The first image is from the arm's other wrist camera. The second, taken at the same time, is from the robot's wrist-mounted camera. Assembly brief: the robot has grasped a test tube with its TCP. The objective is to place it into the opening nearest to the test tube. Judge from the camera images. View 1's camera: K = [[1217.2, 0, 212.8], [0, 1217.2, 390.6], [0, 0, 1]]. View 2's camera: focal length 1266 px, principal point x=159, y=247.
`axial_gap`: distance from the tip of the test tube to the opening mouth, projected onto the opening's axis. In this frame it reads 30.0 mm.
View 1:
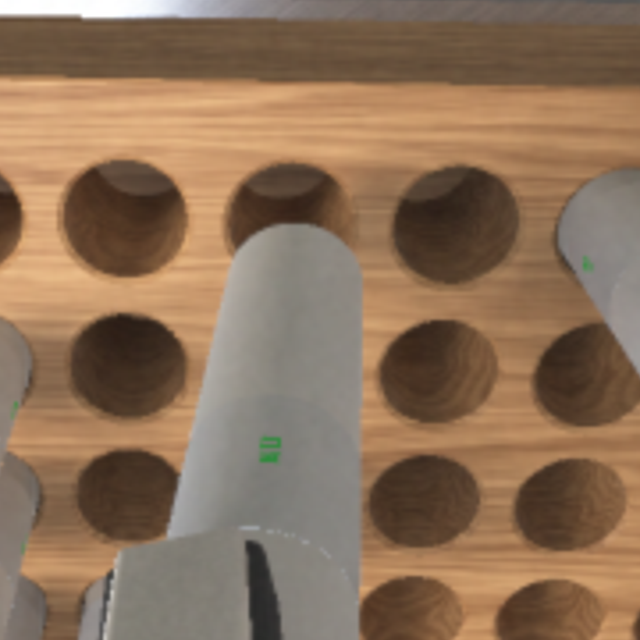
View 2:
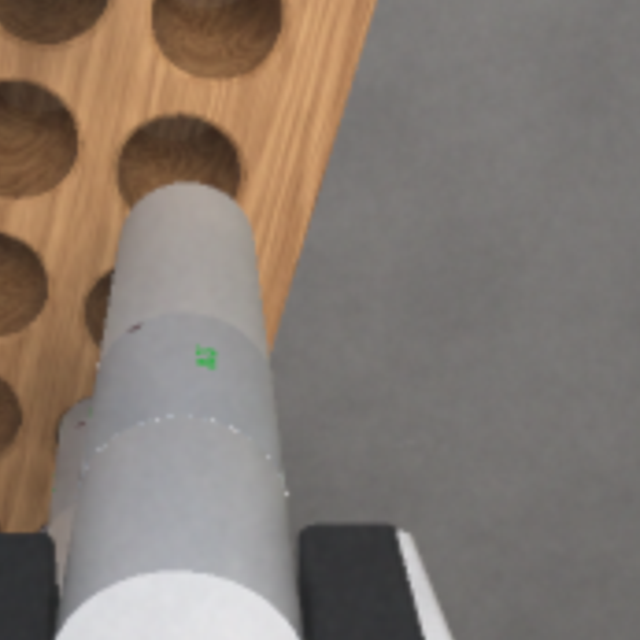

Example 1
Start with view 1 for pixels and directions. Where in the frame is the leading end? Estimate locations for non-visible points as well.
x=295, y=283
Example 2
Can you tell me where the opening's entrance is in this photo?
x=290, y=225
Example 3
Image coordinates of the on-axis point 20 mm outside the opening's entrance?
x=295, y=265
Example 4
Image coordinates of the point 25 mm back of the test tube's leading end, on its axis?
x=286, y=356
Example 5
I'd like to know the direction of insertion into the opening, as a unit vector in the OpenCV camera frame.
[0.02, -0.47, 0.88]
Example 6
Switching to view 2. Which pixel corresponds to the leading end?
x=186, y=245
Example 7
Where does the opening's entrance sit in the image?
x=178, y=176
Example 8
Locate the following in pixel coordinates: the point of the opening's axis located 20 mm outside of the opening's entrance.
x=179, y=221
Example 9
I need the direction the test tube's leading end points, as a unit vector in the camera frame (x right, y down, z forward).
[0.03, -0.35, 0.94]
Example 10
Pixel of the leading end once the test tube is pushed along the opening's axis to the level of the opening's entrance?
x=183, y=175
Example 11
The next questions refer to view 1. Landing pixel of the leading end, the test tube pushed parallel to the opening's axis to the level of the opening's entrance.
x=288, y=220
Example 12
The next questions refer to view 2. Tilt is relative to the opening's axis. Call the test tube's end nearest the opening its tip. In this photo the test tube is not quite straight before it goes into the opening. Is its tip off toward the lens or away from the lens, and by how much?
Away from the lens, 6°
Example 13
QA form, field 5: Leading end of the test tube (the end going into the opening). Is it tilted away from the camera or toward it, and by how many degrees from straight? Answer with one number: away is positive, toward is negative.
6°
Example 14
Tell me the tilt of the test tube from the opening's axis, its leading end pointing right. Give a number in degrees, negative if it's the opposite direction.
1
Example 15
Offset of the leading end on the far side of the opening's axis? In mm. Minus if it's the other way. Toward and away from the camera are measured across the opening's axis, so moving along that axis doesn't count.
0
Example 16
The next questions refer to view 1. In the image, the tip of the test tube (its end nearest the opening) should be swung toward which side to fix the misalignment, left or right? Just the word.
left
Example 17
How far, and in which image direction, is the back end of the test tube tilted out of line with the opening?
6° to the left
